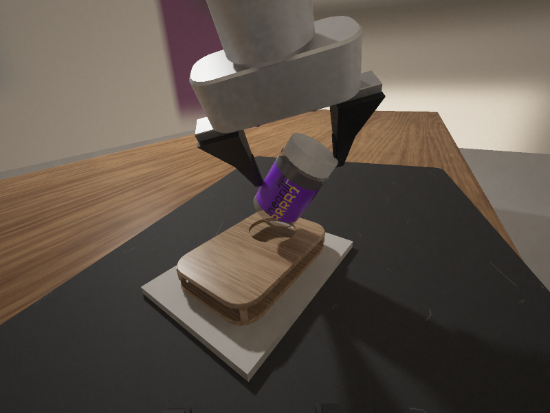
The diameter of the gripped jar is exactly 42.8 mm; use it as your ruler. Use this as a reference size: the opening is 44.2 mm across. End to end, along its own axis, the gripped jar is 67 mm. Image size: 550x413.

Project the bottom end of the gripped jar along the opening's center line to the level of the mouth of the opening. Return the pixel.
[274, 229]
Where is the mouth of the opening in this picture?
[272, 229]
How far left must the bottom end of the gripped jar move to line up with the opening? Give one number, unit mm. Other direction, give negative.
+2
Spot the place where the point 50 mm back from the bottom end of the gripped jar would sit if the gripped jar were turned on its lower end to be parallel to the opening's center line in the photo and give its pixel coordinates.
[272, 155]
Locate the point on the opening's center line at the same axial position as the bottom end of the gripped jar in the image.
[271, 210]
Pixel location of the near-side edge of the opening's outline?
[272, 242]
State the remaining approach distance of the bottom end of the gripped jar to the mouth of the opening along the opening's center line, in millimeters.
20 mm
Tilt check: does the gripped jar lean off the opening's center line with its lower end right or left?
left
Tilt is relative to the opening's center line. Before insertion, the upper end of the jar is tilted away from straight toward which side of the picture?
Right
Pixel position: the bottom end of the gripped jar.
[274, 210]
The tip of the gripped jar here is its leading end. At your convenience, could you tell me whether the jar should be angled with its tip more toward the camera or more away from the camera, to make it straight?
Toward
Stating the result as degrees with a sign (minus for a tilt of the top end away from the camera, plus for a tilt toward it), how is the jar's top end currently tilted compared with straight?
+13°
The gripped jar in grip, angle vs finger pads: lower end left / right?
left
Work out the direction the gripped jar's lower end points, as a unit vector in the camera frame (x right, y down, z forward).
[-0.46, 0.70, 0.55]
